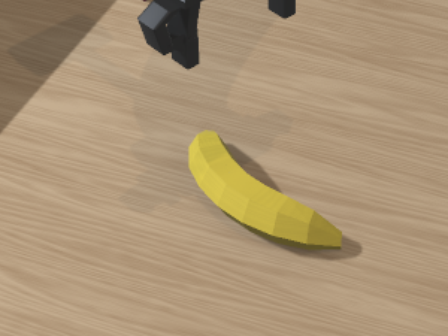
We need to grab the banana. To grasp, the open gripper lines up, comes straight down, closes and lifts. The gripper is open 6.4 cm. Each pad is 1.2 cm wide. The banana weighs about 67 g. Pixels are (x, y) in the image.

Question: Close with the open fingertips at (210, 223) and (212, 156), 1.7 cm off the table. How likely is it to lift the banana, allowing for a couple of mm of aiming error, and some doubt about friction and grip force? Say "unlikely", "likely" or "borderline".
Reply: unlikely
